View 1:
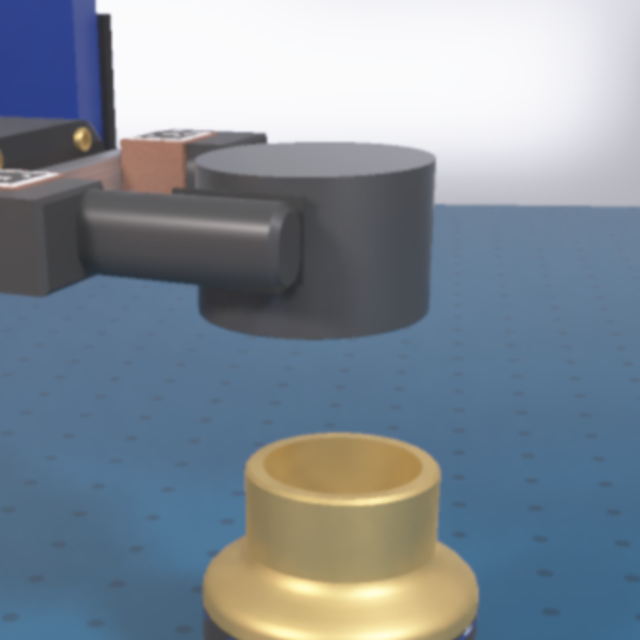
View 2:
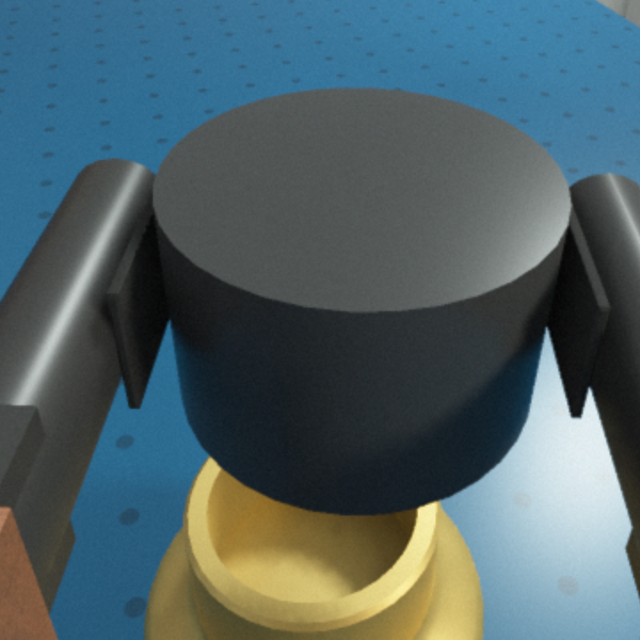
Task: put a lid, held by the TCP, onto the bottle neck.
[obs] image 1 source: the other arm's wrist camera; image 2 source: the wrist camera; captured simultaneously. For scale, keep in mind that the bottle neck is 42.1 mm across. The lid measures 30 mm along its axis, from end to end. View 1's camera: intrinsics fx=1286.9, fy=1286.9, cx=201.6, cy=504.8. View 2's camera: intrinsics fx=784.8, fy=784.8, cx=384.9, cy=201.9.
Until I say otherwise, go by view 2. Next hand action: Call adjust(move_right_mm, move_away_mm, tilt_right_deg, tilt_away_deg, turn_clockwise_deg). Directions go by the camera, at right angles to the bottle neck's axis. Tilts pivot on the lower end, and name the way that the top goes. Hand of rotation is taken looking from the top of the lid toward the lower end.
adjust(-6.8, 4.8, -1, 0, 0)
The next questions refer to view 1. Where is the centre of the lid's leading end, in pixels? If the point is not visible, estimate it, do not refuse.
(312, 308)
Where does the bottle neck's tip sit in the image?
(342, 464)
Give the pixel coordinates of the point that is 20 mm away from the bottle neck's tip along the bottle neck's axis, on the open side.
(344, 375)
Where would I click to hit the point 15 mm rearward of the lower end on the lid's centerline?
(313, 234)
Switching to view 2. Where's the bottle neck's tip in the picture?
(313, 500)
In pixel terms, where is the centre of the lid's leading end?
(358, 364)
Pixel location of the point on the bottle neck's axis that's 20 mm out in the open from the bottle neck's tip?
(311, 417)
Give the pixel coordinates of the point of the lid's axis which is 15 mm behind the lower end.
(361, 277)
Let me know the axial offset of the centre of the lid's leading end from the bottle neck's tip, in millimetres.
36
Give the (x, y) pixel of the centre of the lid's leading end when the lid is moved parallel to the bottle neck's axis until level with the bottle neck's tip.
(355, 525)
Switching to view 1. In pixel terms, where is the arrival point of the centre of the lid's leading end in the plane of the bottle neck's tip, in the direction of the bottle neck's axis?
(310, 471)
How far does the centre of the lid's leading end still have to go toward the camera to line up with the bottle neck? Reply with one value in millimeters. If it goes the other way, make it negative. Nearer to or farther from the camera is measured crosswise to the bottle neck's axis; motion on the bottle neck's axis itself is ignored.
-5
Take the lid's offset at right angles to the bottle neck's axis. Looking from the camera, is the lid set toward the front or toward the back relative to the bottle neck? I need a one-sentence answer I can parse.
It is set toward the front.
